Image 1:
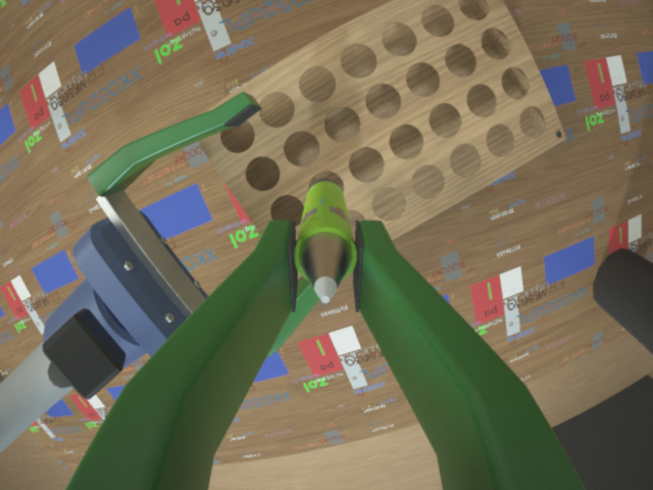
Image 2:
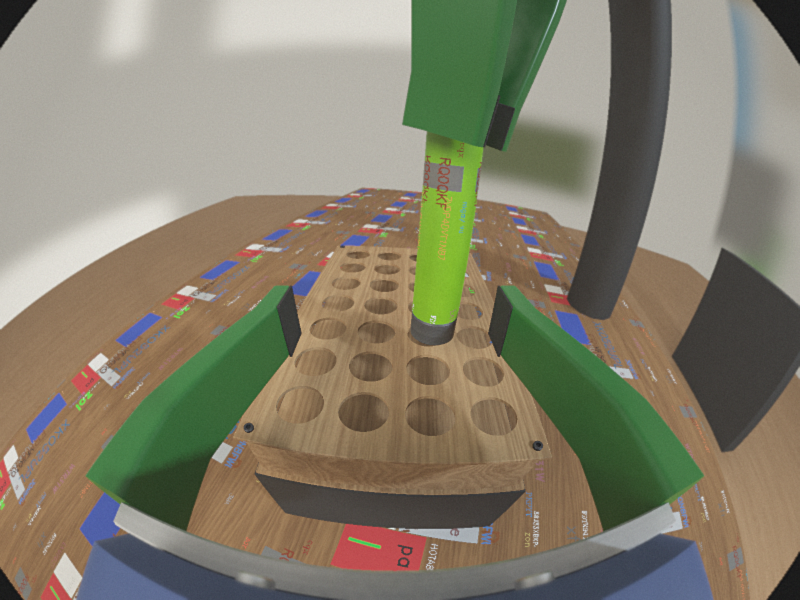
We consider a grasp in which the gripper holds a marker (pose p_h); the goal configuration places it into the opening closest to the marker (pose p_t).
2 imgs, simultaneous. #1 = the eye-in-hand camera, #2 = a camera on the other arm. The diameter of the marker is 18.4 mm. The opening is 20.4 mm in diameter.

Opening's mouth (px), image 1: (326, 188)
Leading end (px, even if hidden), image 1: (325, 195)
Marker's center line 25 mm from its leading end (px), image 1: (325, 206)
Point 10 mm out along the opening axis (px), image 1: (326, 191)
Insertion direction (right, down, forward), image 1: [0.00, -0.35, 0.94]
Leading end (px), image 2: (431, 333)
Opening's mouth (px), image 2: (428, 369)
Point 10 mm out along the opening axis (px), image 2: (430, 352)
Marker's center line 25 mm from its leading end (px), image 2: (439, 279)
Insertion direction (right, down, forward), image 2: [-0.04, 0.84, 0.54]
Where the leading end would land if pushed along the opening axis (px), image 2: (426, 369)
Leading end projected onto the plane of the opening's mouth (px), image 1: (325, 187)

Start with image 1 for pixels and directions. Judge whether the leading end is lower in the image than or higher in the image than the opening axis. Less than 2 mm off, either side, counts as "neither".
neither

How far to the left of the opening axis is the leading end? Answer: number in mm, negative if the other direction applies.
0.6

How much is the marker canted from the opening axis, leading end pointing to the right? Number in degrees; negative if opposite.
0
